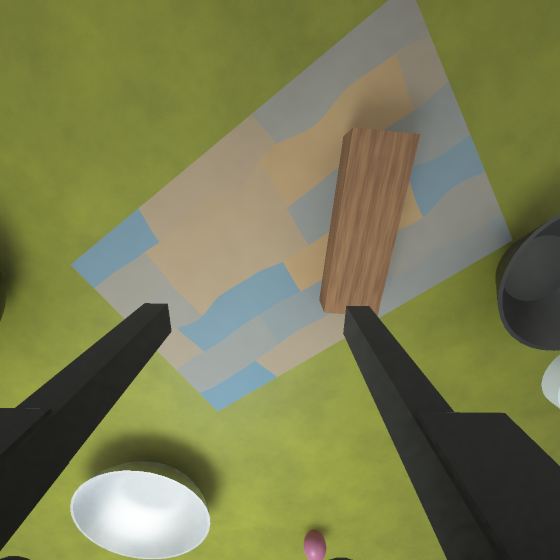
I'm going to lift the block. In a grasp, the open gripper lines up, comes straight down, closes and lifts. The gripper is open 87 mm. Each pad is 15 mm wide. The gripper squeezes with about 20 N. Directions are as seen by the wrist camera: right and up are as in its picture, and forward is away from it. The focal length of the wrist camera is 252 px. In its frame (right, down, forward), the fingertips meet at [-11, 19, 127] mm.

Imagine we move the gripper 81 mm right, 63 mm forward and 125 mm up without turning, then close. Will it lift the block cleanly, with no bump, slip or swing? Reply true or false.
true

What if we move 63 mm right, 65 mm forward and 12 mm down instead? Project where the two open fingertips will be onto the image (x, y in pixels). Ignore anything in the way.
[291, 320] and [405, 322]

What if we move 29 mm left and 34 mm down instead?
[113, 384] and [287, 386]
